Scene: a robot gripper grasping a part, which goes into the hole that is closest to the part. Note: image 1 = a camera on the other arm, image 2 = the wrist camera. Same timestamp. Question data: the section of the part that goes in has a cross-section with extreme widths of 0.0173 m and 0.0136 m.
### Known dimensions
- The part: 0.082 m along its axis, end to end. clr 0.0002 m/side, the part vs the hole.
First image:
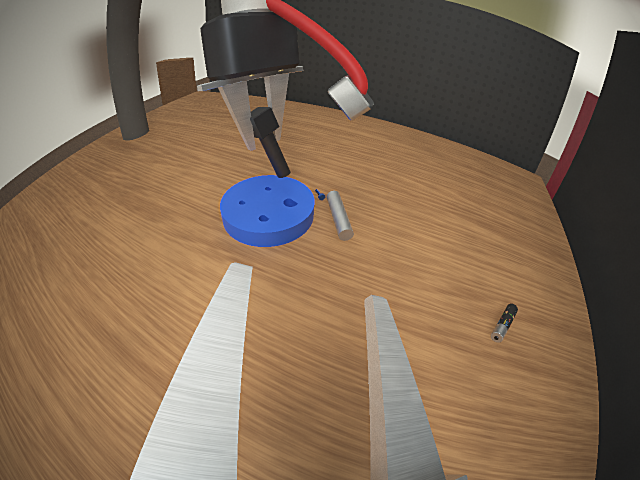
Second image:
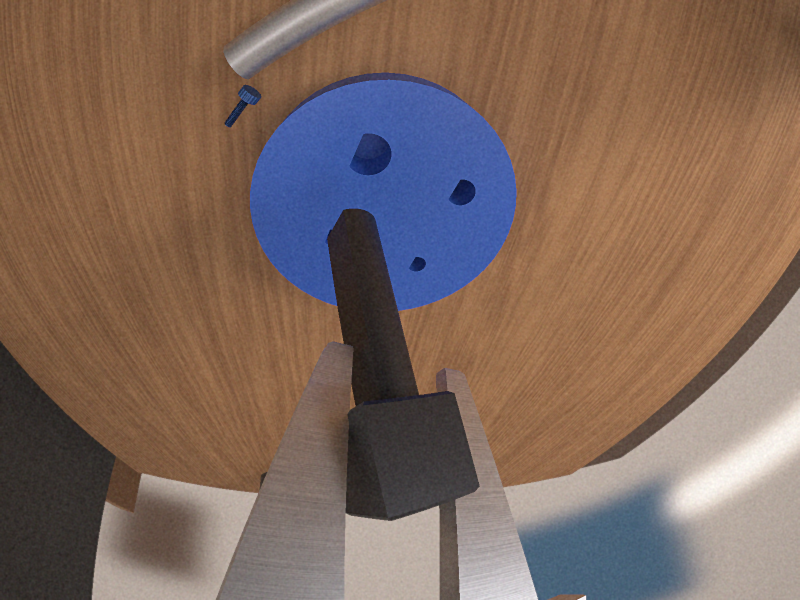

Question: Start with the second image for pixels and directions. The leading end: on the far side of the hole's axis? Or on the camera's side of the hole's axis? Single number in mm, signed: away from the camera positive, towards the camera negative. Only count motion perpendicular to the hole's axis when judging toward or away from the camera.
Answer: 11.4
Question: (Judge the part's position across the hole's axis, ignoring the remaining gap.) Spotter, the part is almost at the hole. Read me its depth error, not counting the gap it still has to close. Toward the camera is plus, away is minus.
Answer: -11.4 mm
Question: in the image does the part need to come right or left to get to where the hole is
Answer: right
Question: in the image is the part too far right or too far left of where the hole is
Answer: too far left
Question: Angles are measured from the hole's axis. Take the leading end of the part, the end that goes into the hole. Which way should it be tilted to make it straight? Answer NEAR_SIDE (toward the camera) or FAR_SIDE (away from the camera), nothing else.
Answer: FAR_SIDE
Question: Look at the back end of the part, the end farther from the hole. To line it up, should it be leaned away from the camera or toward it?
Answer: Toward it
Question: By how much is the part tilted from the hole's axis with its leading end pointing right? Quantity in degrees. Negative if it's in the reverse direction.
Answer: -10
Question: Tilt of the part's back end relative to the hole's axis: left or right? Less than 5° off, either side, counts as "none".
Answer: right
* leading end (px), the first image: (284, 173)
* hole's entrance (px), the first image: (290, 202)
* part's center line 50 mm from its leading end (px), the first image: (267, 137)
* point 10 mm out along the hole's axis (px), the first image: (290, 195)
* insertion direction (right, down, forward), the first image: [-0.06, 0.72, 0.69]
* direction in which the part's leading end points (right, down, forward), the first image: [0.30, 0.65, 0.70]
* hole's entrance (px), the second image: (368, 154)
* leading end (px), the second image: (349, 227)
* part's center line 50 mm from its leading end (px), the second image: (380, 382)
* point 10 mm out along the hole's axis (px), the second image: (368, 164)
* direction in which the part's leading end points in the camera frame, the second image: [-0.22, -0.88, 0.43]
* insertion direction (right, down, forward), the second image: [-0.08, -0.70, 0.71]
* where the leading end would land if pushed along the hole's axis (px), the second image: (352, 180)
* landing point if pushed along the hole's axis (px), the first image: (284, 197)
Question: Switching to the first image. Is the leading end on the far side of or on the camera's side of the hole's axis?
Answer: far side
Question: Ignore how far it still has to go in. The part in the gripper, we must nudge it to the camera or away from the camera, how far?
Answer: To the camera, 10.3 mm.
